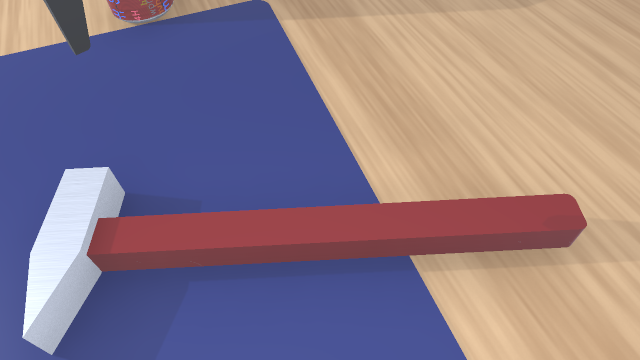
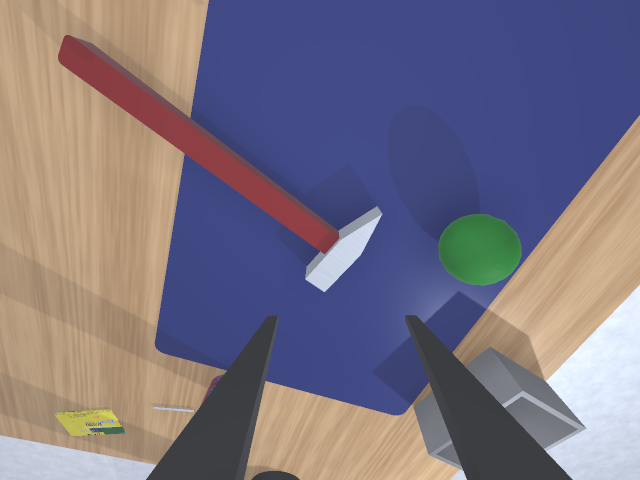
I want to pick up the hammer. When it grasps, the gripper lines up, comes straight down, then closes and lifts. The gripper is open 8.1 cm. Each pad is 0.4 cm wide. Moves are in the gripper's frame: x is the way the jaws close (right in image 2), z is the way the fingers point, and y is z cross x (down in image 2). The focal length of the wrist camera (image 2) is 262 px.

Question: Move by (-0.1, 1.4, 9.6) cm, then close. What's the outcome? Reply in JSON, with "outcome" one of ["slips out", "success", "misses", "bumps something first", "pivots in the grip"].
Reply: {"outcome": "pivots in the grip"}

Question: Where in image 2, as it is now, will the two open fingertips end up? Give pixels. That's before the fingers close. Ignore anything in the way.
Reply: (294, 263) and (375, 263)

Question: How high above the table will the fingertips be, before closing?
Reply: 0.7 cm
